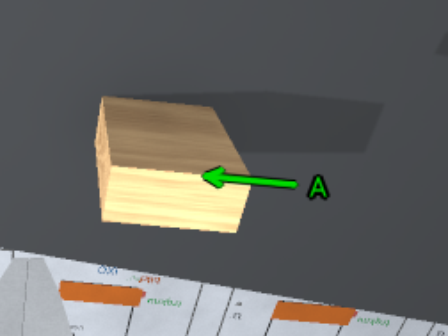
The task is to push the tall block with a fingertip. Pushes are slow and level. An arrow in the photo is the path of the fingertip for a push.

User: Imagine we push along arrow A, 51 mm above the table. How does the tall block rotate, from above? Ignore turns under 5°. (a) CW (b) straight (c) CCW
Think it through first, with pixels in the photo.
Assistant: The push goes from [294, 184] to [206, 176].
In the photo, it goes mostly left.
The center of mass is at [162, 158]. Projected to the push's height, it's at [166, 169].
The push's line passes through the center of mass.
Pushing left, through the center of mass, slides it with almost no turn.
Answer: b
